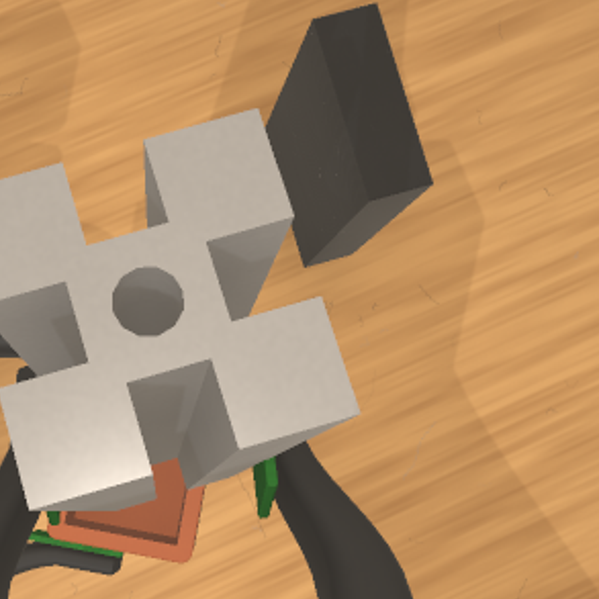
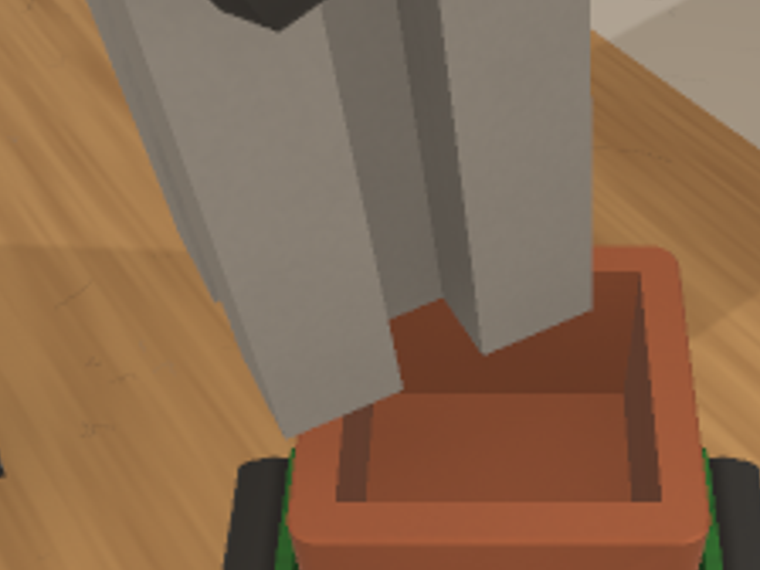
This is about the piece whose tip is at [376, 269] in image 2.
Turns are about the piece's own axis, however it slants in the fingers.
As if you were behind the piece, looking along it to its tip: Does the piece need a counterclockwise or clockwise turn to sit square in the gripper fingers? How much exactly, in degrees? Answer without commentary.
Clockwise, 14°
